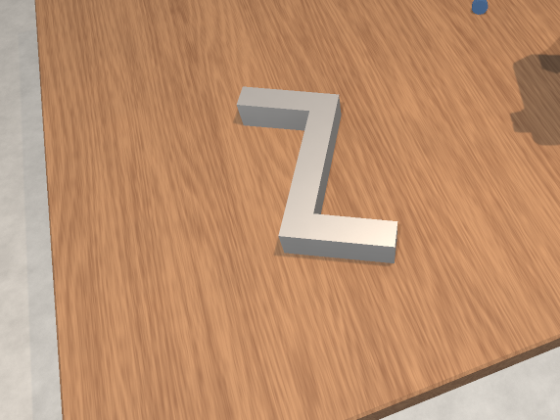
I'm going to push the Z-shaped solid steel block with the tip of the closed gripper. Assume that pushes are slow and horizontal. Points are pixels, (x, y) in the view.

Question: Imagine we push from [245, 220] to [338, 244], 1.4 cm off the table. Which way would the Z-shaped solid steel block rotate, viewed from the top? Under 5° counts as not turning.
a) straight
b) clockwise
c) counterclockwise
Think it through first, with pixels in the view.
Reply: In the view, it goes mostly right.
The center of mass is at [313, 168].
The push's line passes below the center of mass.
Pushing right, below the center of mass, turns it counterclockwise.
Answer: c
